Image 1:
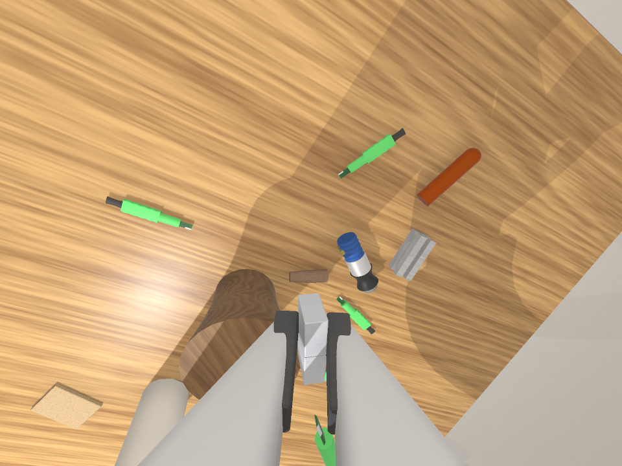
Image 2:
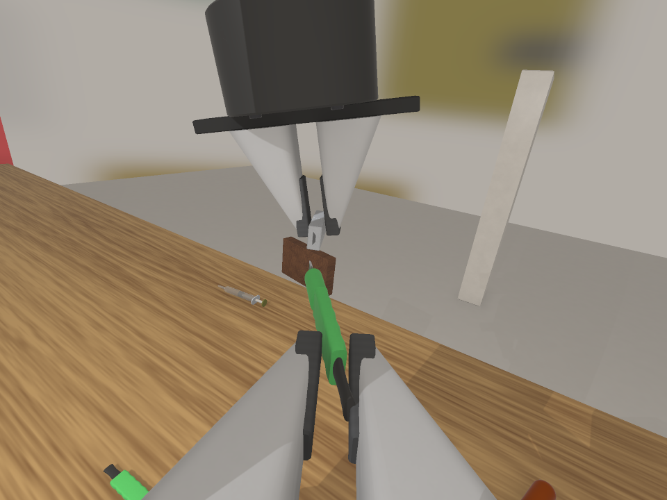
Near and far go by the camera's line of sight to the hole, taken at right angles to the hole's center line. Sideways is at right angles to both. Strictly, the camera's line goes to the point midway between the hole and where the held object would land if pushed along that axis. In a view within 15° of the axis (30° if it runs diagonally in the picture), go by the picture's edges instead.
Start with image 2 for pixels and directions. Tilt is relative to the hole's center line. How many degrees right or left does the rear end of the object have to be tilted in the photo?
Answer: 15° left.

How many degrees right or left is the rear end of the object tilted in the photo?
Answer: 15° right.

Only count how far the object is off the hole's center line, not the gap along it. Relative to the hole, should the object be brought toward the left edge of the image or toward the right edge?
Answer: It should be brought toward the left edge.

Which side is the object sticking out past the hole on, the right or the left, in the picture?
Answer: right

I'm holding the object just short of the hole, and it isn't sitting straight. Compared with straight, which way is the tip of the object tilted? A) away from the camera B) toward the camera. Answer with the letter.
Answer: A

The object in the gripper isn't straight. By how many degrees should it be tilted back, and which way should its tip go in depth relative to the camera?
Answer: 8°, tip toward the camera
